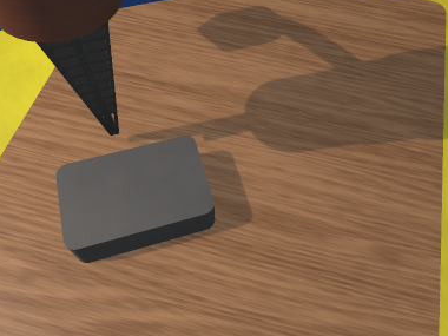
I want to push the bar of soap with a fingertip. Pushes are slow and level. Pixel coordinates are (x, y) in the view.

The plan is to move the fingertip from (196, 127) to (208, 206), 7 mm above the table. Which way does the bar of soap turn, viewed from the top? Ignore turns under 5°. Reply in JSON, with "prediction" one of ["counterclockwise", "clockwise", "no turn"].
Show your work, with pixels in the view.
In the view, it goes mostly down.
The center of mass is at (137, 197). Projected to the push's height, it's at (139, 201).
The push's line passes right of the center of mass.
Pushing down, right of the center of mass, turns it clockwise.
Answer: {"prediction": "clockwise"}
